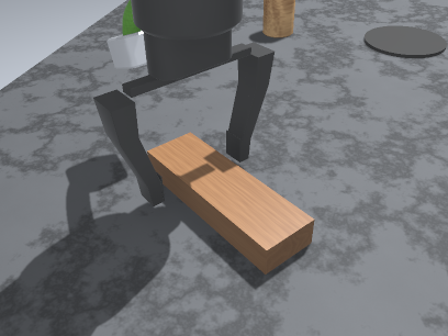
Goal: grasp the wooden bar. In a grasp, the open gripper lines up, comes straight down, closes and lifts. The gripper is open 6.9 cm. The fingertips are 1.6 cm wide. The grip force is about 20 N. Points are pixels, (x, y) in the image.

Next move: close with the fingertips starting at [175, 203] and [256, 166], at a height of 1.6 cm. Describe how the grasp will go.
It's held firmly, and lifts cleanly.
